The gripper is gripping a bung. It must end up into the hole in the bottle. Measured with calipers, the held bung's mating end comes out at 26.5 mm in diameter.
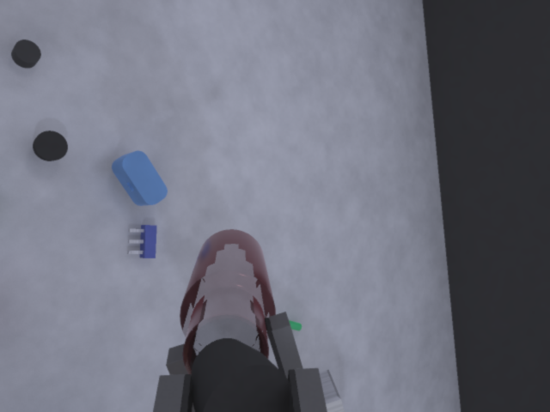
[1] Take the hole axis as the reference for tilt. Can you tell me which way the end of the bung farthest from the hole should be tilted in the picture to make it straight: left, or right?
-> Left
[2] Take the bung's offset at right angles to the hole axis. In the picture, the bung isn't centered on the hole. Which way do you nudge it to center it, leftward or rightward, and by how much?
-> Rightward, 1 mm
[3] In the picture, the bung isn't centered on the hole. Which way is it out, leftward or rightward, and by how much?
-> Leftward, 1 mm
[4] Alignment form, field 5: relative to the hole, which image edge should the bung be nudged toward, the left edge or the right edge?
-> Right edge
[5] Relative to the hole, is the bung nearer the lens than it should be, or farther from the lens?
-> Farther
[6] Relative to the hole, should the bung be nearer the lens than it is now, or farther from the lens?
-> Nearer
